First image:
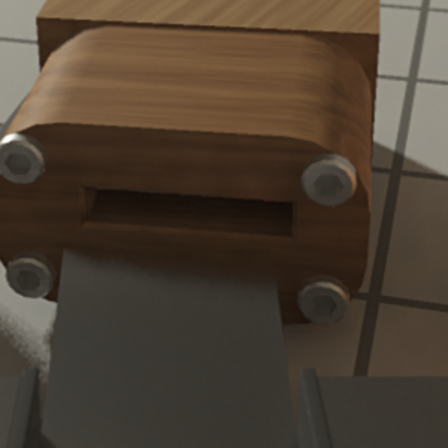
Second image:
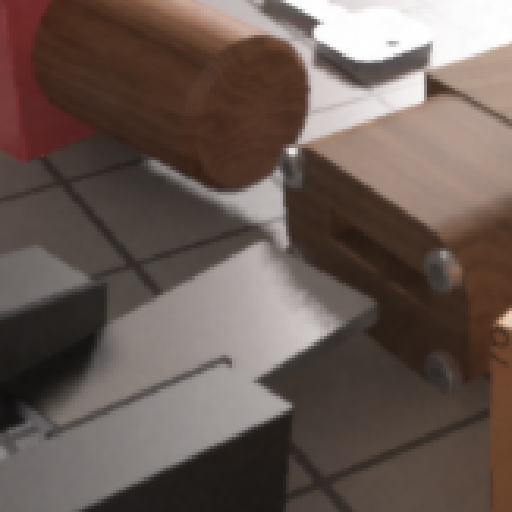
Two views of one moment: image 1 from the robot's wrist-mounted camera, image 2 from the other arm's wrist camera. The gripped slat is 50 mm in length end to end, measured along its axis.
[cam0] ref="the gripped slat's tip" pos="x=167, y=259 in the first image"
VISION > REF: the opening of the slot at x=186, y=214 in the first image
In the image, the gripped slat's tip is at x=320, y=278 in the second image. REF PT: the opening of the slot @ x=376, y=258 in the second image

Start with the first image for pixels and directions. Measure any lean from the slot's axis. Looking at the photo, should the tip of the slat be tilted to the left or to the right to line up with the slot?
To the right.
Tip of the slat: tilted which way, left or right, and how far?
9° to the left
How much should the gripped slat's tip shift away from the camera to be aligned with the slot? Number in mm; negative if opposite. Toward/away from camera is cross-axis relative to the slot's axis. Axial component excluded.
-0.3
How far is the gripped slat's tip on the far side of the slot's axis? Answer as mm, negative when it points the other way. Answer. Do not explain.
+0.3
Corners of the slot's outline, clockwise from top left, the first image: x=82, y=189, x=292, y=204, x=291, y=239, x=84, y=224
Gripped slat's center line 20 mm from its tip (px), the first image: x=168, y=368
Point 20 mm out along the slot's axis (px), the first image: x=162, y=308
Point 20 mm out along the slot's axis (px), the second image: x=271, y=303
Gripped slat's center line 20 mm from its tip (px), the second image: x=222, y=336
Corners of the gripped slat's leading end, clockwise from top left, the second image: x=264, y=239, x=378, y=302, x=379, y=320, x=265, y=256
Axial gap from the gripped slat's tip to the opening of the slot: 10.2 mm
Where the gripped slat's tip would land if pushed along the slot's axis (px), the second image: x=373, y=256
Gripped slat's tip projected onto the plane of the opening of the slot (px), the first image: x=179, y=214
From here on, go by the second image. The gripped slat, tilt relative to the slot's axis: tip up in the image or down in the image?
Up
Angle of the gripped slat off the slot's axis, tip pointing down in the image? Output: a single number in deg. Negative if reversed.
-6
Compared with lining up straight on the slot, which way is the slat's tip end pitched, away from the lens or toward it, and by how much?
Away from the lens, 7°
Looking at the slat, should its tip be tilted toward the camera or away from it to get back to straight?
toward
